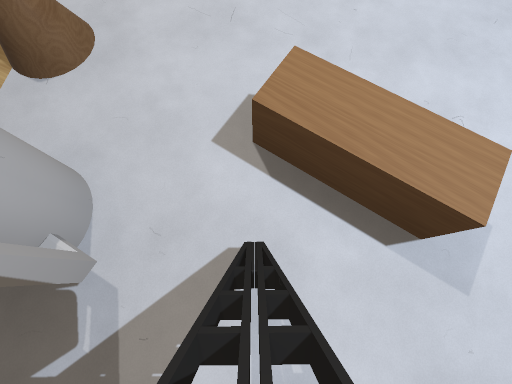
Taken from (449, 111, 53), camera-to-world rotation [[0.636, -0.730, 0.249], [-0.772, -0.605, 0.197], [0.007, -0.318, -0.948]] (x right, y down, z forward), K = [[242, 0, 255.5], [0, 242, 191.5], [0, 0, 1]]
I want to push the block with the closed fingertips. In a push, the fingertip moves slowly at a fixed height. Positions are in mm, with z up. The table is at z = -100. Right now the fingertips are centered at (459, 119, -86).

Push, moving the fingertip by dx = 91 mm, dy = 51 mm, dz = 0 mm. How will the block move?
It slides, and turns clockwise by about 25° (seen from above).

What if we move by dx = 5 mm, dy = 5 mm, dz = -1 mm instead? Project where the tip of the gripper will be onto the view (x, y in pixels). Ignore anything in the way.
(253, 237)

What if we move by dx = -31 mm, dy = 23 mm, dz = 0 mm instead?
(186, 267)
